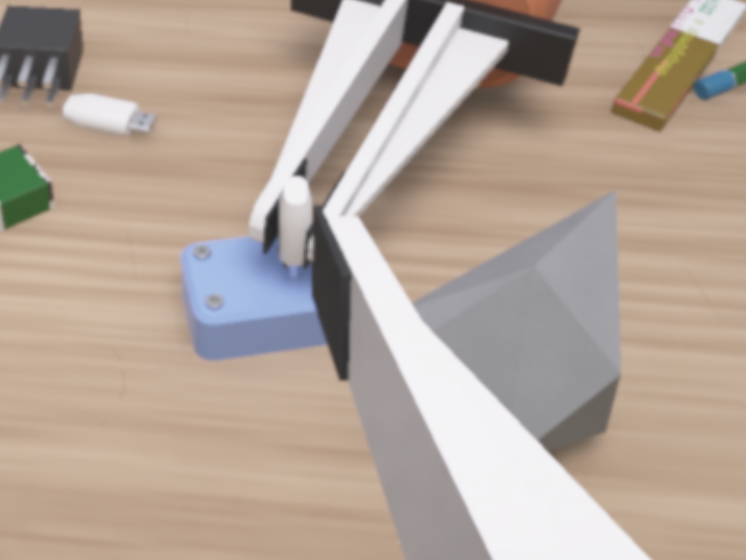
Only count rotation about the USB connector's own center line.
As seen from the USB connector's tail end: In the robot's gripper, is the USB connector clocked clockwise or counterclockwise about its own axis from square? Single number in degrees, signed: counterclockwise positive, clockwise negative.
24.3
